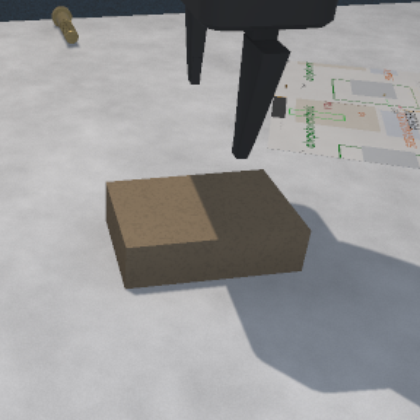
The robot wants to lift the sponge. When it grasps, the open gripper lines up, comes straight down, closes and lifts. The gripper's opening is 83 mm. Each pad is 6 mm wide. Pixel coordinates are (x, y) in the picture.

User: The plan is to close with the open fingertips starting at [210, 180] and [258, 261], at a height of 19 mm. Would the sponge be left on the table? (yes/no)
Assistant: no
